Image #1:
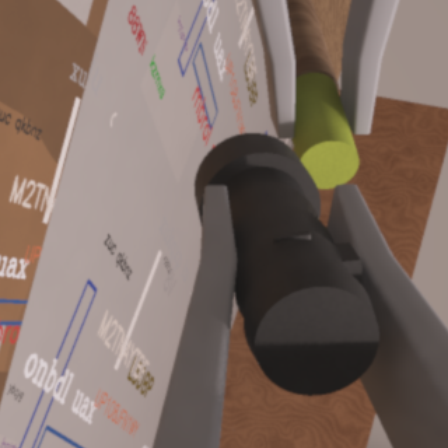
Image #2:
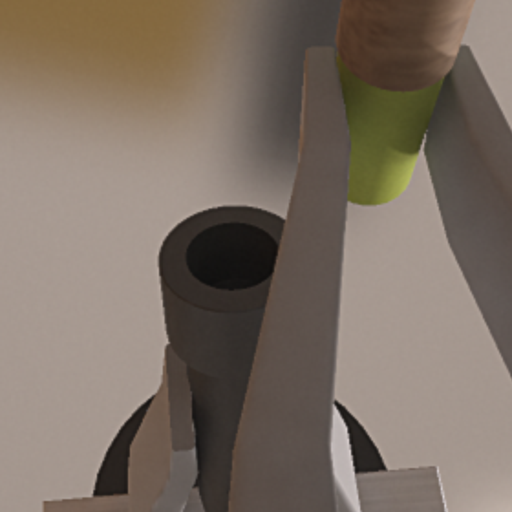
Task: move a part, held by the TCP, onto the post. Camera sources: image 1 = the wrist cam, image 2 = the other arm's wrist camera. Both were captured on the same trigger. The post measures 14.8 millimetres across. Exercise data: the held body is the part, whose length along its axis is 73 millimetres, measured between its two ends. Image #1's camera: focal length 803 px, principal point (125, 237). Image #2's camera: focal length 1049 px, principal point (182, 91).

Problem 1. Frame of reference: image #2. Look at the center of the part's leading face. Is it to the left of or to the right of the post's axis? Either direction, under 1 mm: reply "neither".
Left
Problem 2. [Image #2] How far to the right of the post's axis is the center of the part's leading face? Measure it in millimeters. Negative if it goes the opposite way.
-19.1
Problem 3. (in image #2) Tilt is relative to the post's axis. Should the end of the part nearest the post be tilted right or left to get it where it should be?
right
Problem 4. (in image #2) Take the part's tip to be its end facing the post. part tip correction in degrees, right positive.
7
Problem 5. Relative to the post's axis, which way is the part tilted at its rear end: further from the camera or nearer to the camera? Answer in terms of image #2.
Nearer
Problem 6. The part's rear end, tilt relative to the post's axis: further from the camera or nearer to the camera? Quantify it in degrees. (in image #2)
Nearer, 19°
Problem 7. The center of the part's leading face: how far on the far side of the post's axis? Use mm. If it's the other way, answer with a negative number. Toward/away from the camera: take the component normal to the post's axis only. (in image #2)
-11.8
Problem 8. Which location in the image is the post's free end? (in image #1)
(328, 165)
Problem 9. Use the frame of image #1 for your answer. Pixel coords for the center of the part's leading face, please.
(249, 186)
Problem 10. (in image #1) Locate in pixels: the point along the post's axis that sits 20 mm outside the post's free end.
(342, 217)
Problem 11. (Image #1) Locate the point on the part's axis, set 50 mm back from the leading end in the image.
(288, 277)
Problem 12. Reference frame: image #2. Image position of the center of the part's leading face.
(232, 255)
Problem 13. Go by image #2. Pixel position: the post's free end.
(365, 164)
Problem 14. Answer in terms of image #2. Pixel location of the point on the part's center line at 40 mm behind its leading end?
(241, 403)
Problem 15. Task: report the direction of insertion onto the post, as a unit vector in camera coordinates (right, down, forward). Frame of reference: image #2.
[-0.02, -0.56, -0.83]
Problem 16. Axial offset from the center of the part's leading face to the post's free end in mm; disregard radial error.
16.7 mm
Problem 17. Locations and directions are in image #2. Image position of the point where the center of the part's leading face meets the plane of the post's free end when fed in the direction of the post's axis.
(234, 209)
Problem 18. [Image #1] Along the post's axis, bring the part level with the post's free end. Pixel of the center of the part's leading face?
(243, 144)
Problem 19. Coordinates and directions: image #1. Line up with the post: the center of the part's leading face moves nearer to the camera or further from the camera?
Further
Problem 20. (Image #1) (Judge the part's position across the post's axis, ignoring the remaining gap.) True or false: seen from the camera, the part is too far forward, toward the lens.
True
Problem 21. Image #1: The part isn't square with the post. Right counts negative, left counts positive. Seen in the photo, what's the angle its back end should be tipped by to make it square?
7°
